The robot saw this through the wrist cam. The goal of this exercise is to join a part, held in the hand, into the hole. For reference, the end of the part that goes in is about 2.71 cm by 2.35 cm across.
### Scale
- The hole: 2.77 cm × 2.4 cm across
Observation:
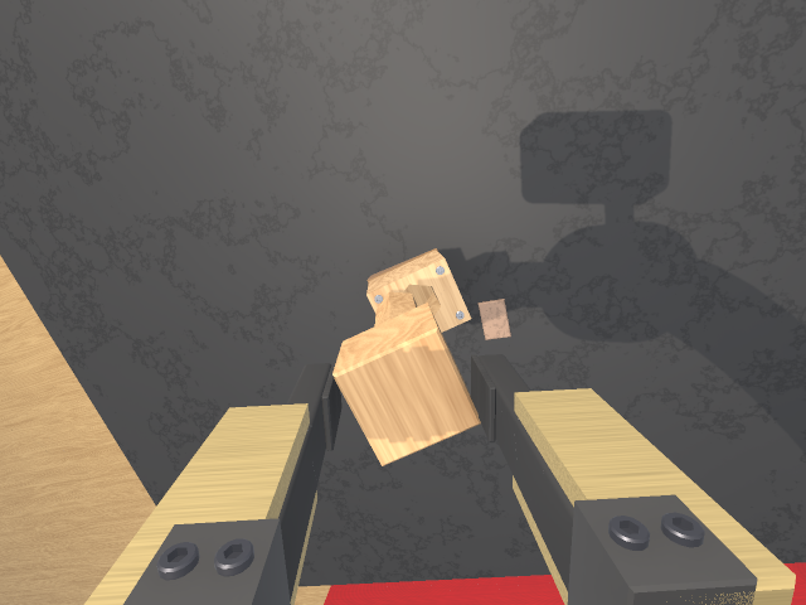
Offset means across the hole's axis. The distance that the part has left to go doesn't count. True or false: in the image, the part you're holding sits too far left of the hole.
True
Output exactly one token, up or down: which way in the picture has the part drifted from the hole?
down
